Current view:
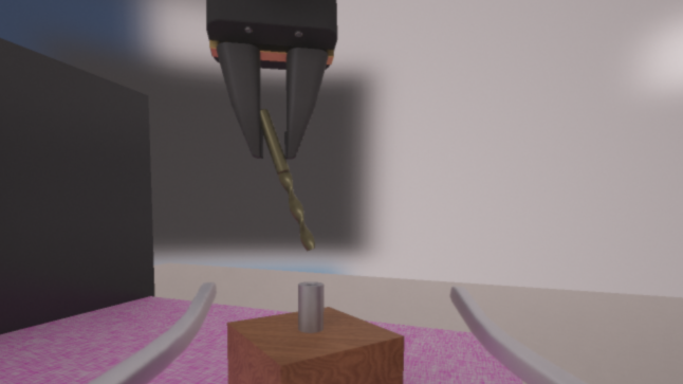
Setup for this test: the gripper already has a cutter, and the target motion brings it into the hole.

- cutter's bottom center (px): (311, 249)
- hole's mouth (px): (311, 284)
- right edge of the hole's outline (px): (317, 284)
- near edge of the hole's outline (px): (311, 285)
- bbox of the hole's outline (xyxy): [304, 282, 317, 285]
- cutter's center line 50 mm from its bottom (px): (287, 184)
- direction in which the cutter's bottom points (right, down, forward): [0.34, 0.94, -0.03]
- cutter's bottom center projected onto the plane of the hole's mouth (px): (310, 284)
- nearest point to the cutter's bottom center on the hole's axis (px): (311, 249)

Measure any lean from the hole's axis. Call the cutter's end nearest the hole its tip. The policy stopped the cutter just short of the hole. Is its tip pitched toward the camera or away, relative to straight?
Its tip is pitched toward the camera.

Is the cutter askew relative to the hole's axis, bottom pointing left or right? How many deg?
right, 19.8°

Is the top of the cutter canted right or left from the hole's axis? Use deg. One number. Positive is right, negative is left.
-19.8

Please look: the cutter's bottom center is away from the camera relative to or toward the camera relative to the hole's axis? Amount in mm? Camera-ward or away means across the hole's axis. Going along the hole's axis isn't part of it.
Hard to tell from this view: somewhere between 9.0 mm toward and 8.0 mm away. I'd look again from closer, or from another side.
